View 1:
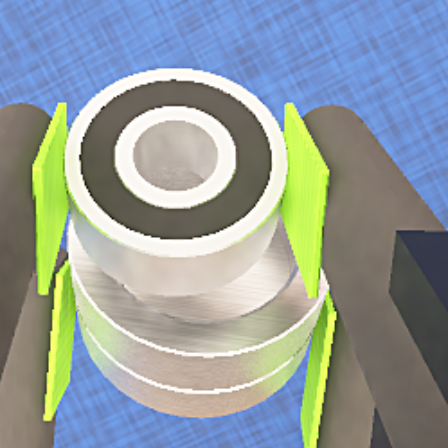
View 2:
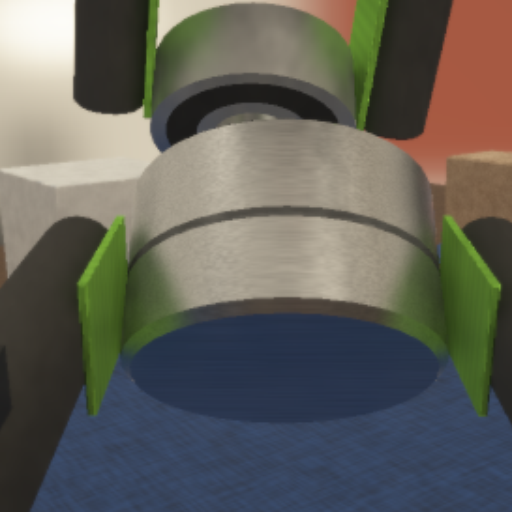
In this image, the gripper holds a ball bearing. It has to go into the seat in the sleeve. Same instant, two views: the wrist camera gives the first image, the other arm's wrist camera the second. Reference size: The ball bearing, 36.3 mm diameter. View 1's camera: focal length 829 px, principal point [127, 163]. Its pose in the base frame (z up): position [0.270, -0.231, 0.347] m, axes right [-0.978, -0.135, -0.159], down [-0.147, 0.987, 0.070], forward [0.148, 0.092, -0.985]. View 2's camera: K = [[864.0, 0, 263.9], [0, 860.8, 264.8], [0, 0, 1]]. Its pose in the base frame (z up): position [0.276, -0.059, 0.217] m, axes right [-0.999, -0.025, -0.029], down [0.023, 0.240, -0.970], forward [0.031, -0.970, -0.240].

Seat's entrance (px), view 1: [201, 229]
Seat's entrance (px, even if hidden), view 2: [282, 207]
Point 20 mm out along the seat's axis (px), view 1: [207, 166]
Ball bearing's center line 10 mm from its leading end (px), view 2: [253, 88]
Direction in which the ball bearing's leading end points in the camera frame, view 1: [0.03, 0.55, 0.84]
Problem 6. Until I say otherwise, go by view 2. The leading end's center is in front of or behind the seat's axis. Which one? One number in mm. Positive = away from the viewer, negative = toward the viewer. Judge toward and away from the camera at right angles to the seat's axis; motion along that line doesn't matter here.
-3.2
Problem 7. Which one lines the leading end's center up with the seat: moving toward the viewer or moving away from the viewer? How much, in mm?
Away, 3.2 mm
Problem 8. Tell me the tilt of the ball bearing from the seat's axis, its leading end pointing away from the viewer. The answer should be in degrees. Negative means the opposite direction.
+4
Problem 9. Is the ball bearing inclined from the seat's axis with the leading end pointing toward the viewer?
No
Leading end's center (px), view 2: [253, 135]
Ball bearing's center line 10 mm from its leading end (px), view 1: [174, 169]
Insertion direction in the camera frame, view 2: [0.00, 0.88, -0.47]
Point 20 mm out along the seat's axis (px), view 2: [281, 115]
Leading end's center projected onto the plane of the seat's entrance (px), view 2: [252, 198]
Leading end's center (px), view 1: [173, 200]
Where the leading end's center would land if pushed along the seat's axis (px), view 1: [172, 240]
